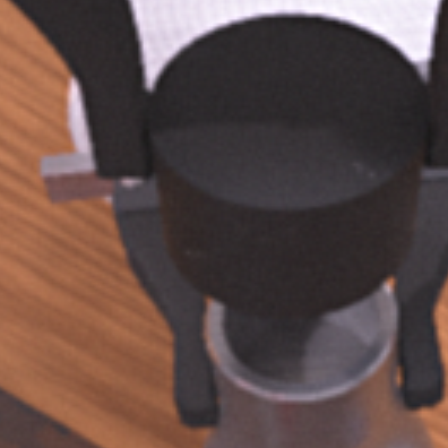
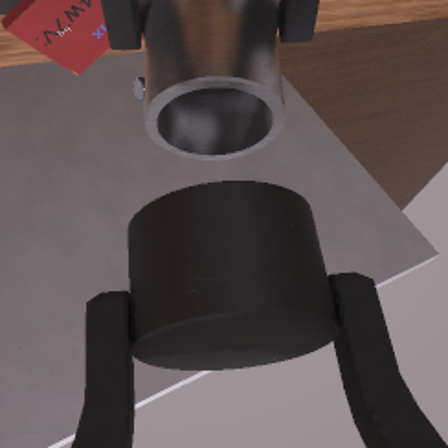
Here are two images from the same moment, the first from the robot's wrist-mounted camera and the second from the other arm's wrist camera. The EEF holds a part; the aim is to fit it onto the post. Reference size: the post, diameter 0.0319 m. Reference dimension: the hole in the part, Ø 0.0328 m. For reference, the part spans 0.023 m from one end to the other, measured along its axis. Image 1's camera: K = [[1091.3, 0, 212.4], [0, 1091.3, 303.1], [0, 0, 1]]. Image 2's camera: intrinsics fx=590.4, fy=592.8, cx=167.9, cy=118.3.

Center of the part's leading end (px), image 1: (287, 219)
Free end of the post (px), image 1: (299, 316)
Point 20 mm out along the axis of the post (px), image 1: (290, 239)
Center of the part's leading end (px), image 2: (219, 226)
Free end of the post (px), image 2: (214, 124)
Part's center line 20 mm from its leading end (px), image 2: (232, 327)
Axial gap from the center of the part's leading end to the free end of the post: 2.49 cm
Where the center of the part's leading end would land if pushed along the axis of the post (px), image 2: (214, 124)
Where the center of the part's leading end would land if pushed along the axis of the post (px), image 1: (299, 318)
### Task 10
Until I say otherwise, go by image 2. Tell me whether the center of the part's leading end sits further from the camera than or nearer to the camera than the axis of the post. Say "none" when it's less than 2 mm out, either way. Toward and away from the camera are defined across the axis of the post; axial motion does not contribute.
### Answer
none
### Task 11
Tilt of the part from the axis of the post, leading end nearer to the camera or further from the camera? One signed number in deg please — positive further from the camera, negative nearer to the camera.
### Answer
0
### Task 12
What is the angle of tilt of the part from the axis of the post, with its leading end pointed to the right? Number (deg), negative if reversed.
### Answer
-4
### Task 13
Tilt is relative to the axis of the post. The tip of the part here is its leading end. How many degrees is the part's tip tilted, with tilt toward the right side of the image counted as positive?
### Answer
-4°
